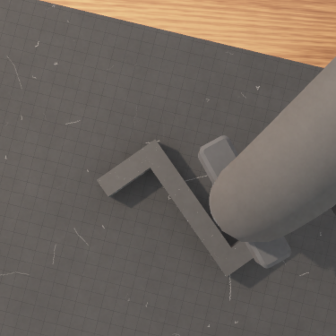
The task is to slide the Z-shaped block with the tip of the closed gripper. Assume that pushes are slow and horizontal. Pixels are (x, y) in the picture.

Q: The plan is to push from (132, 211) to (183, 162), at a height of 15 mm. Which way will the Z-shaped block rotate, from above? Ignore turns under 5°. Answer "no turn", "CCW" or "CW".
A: CW
